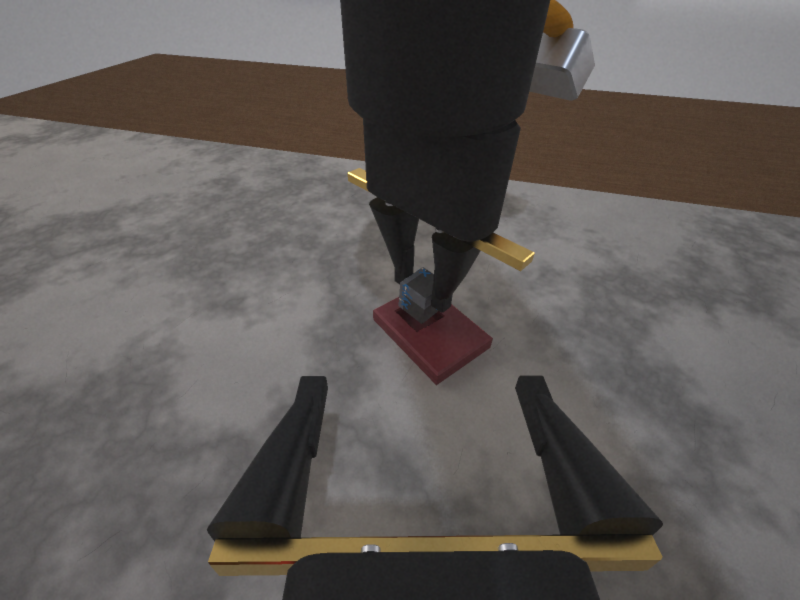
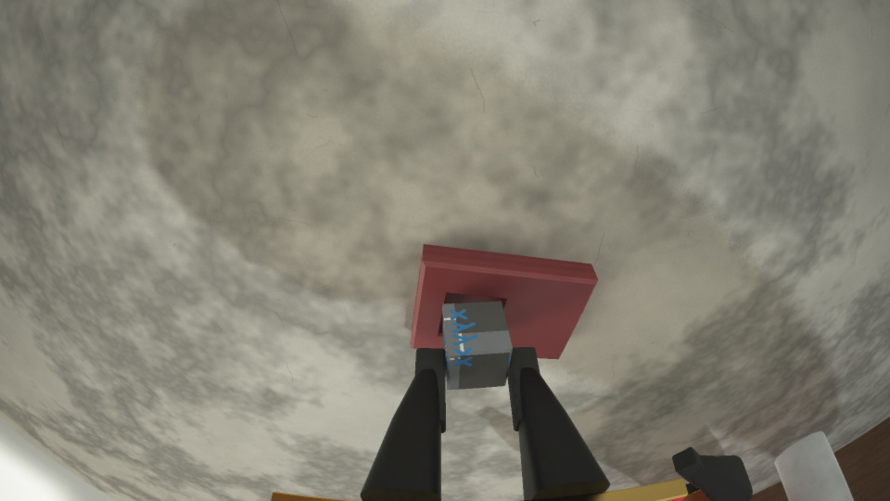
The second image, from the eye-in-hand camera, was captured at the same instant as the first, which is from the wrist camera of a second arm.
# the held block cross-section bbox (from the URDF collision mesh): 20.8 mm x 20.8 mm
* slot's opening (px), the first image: (419, 313)
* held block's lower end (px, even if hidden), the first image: (420, 307)
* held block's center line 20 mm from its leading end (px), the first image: (423, 286)
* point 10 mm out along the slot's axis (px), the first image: (420, 302)
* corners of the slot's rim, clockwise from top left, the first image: (396, 311), (421, 297), (443, 315), (417, 331)
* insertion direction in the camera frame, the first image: [-0.01, 0.72, 0.69]
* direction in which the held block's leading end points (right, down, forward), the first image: [-0.05, 0.68, 0.73]
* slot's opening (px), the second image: (472, 318)
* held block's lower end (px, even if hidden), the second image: (470, 321)
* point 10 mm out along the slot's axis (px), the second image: (474, 338)
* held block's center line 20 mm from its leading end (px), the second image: (477, 364)
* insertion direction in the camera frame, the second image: [-0.01, -0.61, 0.79]
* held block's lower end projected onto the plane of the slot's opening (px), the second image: (470, 314)
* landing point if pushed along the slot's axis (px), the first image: (420, 311)

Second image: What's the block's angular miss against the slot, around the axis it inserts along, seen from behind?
8 degrees counterclockwise

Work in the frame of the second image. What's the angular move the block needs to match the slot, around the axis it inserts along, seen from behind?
8 degrees clockwise

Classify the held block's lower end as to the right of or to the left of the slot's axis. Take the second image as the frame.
left

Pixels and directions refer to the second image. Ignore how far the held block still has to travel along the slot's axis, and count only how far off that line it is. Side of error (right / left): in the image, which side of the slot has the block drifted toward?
Left

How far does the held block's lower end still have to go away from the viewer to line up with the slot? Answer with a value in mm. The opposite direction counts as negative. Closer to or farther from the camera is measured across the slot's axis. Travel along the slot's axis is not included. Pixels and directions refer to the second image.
2.2

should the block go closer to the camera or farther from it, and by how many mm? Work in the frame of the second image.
farther from the camera, 2.2 mm

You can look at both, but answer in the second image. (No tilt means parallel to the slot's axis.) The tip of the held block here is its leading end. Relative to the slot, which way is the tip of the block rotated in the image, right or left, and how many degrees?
Left, 4 degrees

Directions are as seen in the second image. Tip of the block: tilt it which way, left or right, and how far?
4° to the right
